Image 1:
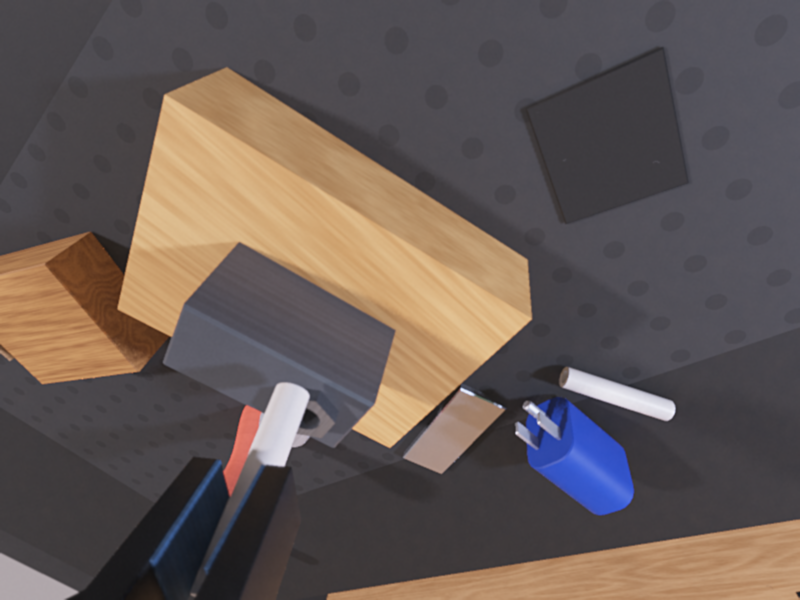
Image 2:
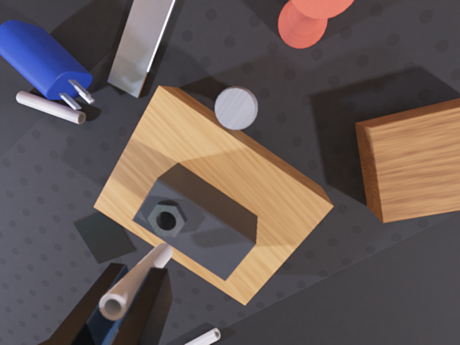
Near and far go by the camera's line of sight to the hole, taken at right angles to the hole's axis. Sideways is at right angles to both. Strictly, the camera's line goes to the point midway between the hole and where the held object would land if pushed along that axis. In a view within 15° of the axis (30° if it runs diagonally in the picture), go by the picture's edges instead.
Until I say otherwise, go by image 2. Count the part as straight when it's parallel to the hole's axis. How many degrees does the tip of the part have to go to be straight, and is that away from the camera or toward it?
11°, toward the camera
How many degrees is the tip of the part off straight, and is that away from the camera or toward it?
11°, away from the camera
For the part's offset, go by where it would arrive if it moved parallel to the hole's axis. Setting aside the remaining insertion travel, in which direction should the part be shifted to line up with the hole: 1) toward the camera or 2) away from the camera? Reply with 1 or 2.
1
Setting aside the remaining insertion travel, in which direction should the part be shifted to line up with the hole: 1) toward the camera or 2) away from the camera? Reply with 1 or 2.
1
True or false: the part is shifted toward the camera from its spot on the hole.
False
